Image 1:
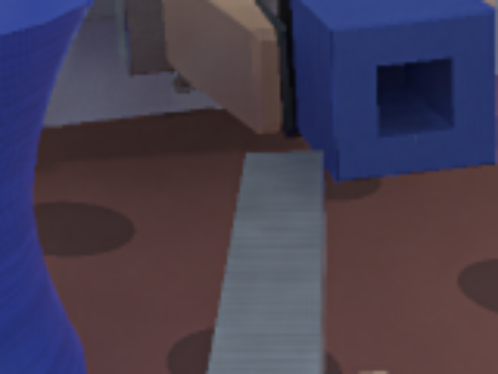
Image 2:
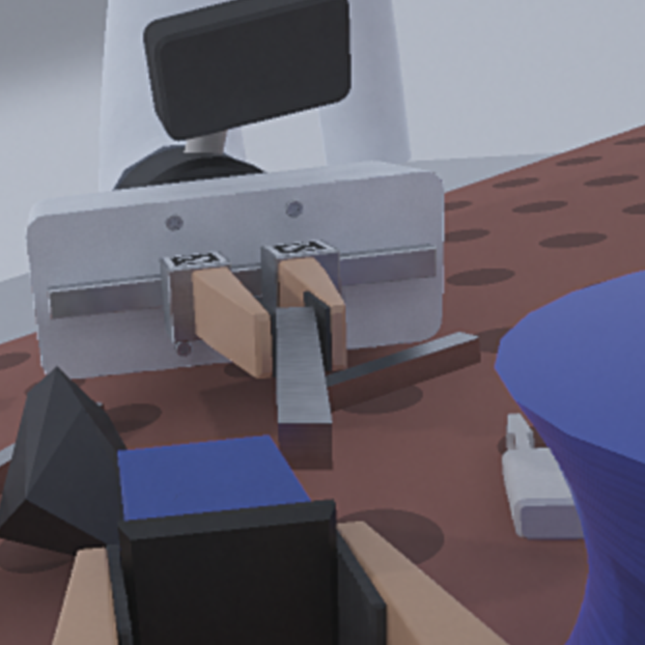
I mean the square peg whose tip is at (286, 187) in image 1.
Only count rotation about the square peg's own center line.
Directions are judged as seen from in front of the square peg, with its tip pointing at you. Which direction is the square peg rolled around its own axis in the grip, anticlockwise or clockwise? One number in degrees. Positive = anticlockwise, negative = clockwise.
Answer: 0
